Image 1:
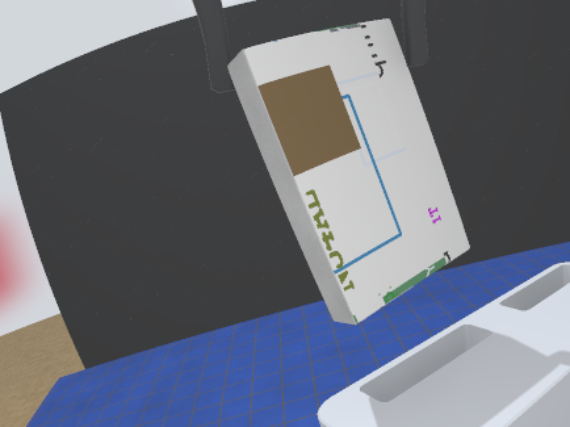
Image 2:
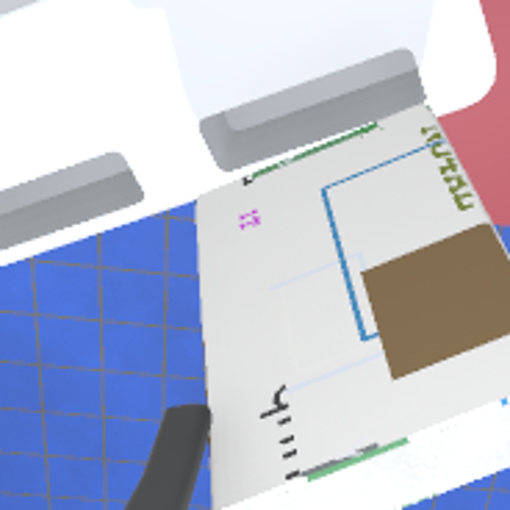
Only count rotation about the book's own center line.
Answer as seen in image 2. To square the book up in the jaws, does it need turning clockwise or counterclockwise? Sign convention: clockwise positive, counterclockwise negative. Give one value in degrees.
19

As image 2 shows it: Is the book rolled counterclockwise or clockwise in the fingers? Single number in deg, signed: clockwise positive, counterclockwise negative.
-19

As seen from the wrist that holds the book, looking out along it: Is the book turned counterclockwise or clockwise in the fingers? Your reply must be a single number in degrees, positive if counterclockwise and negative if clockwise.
19

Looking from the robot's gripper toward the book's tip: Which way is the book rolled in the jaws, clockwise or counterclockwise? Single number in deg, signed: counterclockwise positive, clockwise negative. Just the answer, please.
19
